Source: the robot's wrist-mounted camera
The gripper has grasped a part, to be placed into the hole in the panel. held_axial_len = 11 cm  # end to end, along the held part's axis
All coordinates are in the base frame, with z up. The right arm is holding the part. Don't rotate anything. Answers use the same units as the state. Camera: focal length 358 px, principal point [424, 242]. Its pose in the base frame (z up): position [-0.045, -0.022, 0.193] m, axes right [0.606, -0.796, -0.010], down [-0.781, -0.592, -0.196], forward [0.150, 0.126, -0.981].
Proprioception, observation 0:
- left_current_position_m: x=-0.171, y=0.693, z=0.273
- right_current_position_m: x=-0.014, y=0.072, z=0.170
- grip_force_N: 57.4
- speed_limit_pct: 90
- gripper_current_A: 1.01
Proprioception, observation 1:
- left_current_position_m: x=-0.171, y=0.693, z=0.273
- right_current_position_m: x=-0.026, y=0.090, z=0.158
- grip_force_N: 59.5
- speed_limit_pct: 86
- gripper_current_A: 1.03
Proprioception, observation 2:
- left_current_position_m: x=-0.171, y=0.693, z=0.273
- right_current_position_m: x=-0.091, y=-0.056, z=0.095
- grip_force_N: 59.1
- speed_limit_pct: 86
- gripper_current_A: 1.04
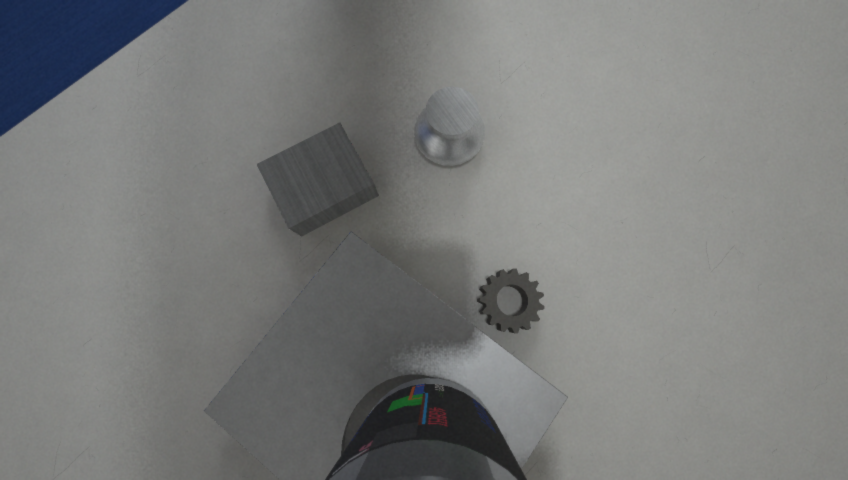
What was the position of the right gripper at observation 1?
x=-0.026, y=0.090, z=0.158
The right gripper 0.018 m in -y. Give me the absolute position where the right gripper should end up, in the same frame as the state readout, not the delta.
x=-0.091, y=-0.074, z=0.095
